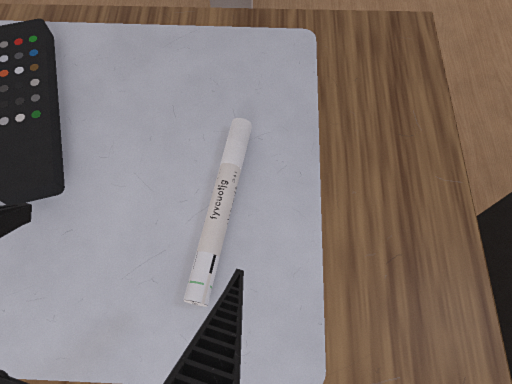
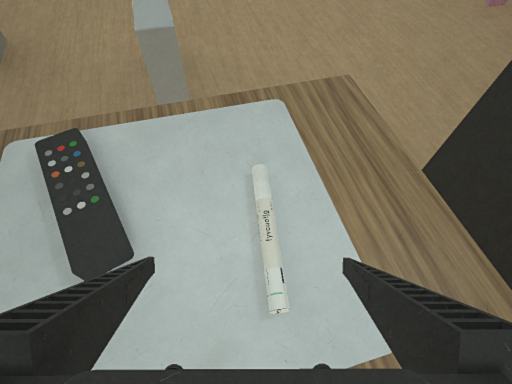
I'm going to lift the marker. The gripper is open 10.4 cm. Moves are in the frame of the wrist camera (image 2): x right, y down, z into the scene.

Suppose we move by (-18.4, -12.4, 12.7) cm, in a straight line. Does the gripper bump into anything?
No.

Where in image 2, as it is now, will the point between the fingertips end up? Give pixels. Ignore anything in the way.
(67, 108)

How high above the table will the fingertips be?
4.7 cm

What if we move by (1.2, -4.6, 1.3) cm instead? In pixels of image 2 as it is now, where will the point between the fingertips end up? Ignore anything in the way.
(269, 183)

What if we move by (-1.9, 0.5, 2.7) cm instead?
(221, 261)

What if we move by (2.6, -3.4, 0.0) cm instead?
(295, 203)

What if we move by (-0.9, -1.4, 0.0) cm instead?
(232, 239)
